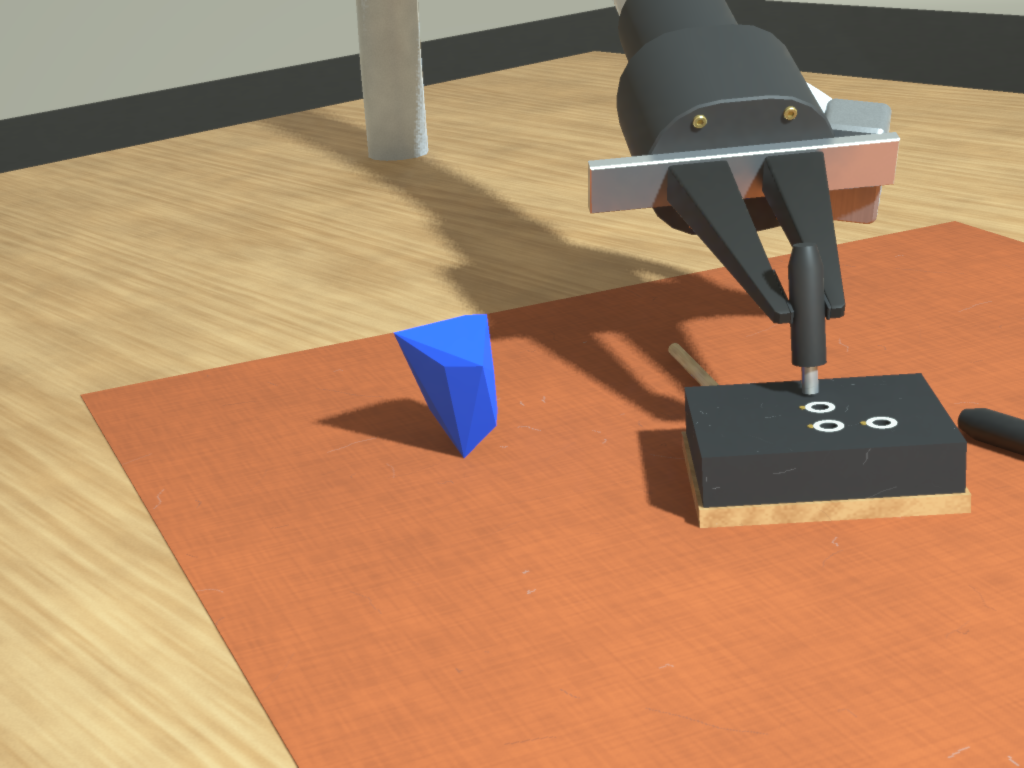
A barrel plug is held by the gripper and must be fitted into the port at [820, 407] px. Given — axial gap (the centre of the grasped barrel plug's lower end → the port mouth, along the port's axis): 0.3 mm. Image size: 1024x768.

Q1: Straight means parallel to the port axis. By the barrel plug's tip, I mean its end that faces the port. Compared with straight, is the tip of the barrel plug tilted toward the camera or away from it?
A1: The tip is tilted 5° toward the camera.
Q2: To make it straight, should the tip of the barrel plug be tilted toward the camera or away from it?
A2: The tip should be tilted 5° away from the camera.
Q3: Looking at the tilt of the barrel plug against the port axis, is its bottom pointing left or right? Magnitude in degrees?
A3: right, 2°
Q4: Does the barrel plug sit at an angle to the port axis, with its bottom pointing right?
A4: yes
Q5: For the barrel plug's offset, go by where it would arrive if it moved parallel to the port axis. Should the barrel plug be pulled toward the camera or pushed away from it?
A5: pulled
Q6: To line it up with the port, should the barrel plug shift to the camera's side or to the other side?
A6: the camera's side
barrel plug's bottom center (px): (810, 394)
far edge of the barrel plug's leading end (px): (810, 392)
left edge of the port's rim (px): (810, 407)
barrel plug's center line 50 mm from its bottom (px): (804, 248)
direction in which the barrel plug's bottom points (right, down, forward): [0.08, 0.96, 0.25]
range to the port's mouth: 54.7 cm
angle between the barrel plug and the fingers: 66°
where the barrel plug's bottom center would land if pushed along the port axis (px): (810, 395)
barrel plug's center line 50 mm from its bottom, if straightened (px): (809, 251)
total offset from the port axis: 12 mm
